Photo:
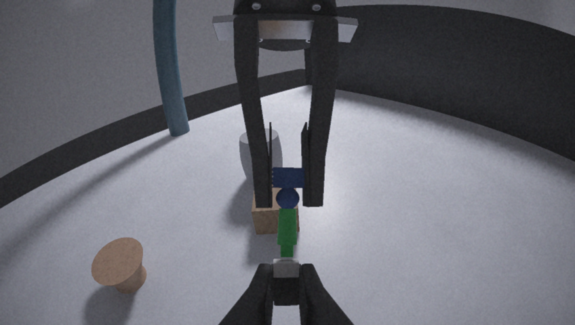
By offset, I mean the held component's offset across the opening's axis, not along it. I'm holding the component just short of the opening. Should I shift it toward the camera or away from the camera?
I should shift it toward the camera.
